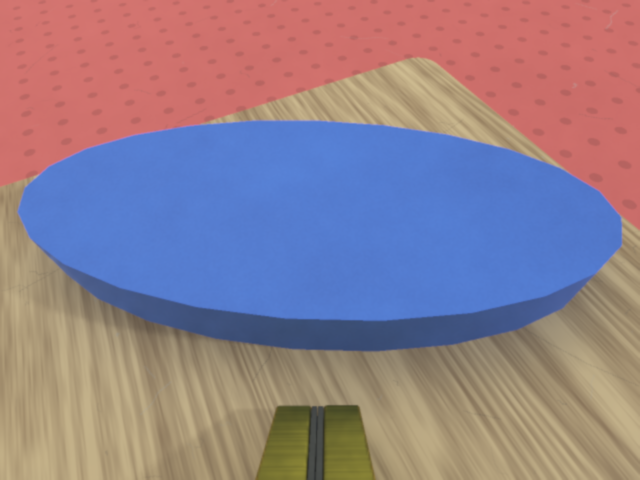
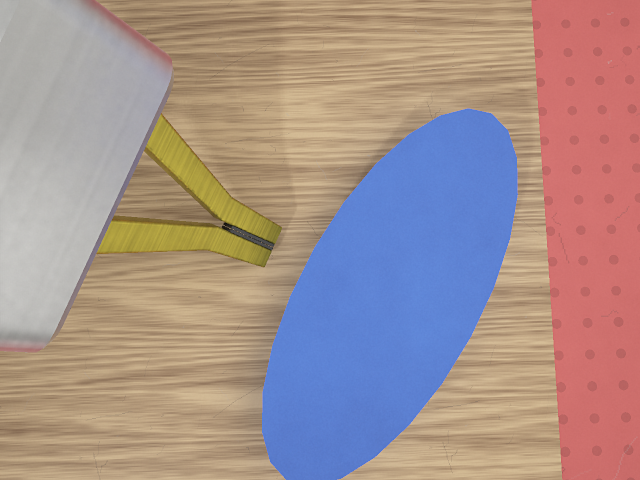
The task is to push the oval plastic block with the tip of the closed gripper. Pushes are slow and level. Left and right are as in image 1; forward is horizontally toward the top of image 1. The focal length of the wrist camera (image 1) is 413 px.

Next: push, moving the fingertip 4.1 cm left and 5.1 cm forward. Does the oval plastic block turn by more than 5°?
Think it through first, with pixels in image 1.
The push goes from [318, 423] to [186, 248].
In image 1, it goes mostly up.
The center of mass is at [306, 222]. Projected to the push's height, it's at [307, 233].
The push's line passes left of the center of mass.
Pushing up, left of the center of mass, turns it clockwise.
Answer: Yes.
